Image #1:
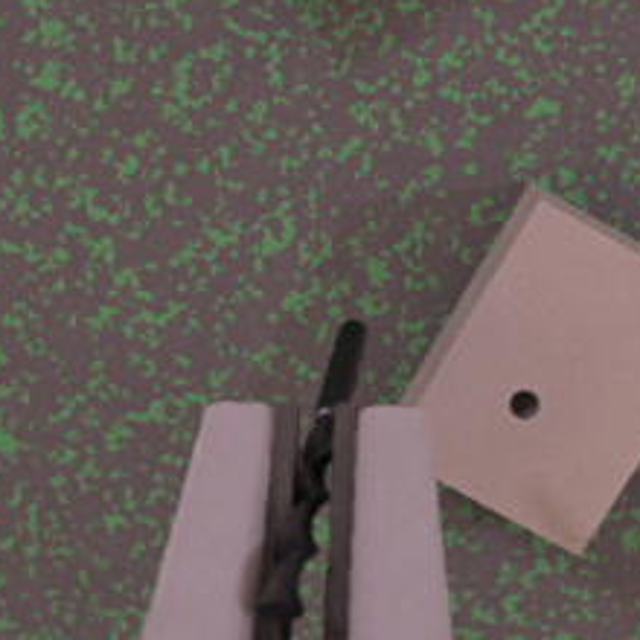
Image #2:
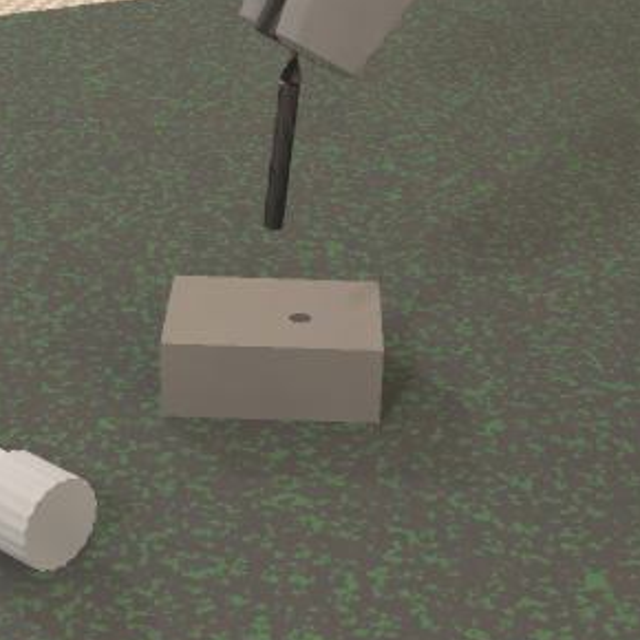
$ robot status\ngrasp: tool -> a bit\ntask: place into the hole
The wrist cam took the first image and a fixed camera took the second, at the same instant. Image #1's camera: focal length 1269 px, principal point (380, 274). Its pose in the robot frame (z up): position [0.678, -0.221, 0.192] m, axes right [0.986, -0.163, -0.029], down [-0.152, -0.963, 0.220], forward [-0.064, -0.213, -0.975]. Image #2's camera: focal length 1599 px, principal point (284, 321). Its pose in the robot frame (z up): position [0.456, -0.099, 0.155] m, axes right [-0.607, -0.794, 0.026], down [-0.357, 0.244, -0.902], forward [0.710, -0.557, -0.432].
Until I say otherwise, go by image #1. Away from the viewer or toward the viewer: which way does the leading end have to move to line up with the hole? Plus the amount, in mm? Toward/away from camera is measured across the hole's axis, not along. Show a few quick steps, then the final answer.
Image #1: leading end at (353, 333), hole at (524, 405)
Image #2: leading end at (272, 227), hole at (300, 317)
Let g be the gap along the axis, d the offset away from image #1's camera, and s the offset to the right in image #1
s ≈ -21.5 mm
In image #1 it looks -12.9 mm out along the axis: 0.33 g + 0.93 d + 0.17 s = -12.9
In image #2 it looks 15.8 mm out along the axis: 0.9 g + 0.24 d + 0.36 s = 15.8
Solving: g = 31.8 mm, d = -21.2 mm
Answer: Away, 21.2 mm

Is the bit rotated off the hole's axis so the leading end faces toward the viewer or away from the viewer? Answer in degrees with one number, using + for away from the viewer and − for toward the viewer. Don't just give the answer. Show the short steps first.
If it were straight, the bit would be seen about 16° from end-on
It's seen about 21° from end-on
Its tail end leans 21 - 16 = 5° away from the viewer, so its leading end points toward the viewer
Answer: -5

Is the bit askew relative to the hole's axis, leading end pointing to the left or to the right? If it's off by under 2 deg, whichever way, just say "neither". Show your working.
Leading end at (353, 333)
50 mm back along its center line: (297, 544)
If it were straight, that would be at (321, 499)
The difference has a component of 28.5 px to the left
At about 12.46 px/mm, that's 28.5 / 12.46 = 2.3 mm
Its tail end leans asin(2.3 / 50) = 3° that way, so its leading end points to the right
Answer: Right
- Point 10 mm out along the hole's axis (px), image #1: (530, 428)
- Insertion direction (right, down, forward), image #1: [0.03, -0.22, 0.97]
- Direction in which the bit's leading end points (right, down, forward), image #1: [0.07, -0.30, 0.95]
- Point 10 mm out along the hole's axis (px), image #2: (302, 272)
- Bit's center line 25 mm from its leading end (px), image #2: (288, 92)
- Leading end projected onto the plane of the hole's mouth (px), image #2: (268, 385)
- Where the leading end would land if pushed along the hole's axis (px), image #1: (364, 274)

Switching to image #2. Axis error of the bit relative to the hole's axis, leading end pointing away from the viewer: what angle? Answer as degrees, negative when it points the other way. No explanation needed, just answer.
0
